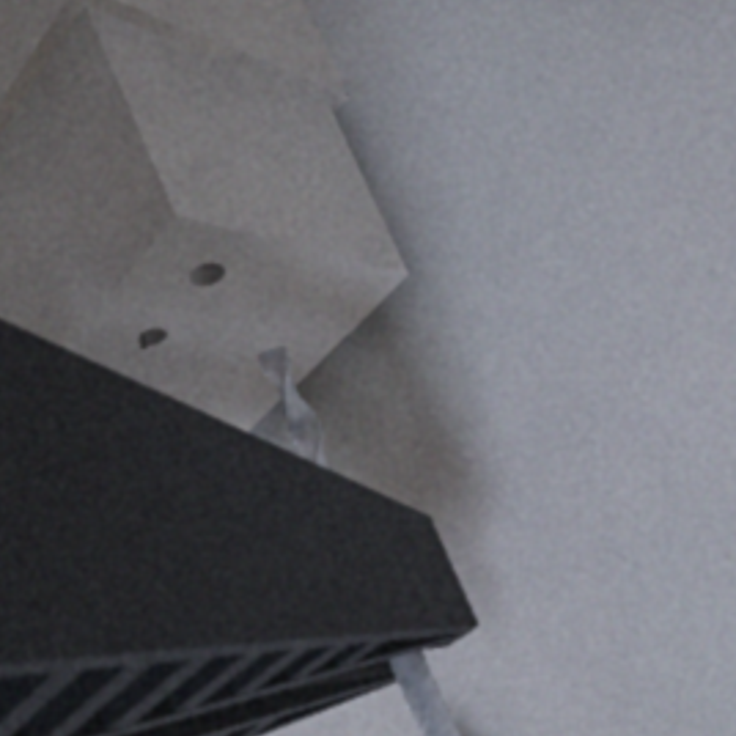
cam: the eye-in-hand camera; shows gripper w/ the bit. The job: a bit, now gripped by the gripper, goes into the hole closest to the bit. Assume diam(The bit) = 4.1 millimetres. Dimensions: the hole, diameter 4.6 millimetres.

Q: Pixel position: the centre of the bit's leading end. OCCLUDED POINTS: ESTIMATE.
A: (271, 352)
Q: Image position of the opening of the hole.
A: (206, 274)
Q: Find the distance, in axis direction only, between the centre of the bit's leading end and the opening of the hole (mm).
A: 11.4 mm
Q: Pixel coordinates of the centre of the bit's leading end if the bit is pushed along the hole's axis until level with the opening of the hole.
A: (238, 276)
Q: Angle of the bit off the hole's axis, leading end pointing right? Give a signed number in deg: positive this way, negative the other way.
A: 0
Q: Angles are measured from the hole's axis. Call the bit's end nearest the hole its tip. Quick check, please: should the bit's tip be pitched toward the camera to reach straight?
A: No
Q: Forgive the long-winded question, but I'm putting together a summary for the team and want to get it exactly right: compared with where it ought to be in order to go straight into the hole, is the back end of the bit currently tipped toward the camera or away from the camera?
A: Away
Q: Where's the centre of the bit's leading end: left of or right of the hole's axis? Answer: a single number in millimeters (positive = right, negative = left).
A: 3.5
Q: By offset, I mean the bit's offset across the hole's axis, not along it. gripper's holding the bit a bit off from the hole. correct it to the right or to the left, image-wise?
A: to the left
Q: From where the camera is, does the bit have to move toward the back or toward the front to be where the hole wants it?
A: front
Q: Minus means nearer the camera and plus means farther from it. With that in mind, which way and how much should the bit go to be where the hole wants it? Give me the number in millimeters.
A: -2.4 mm
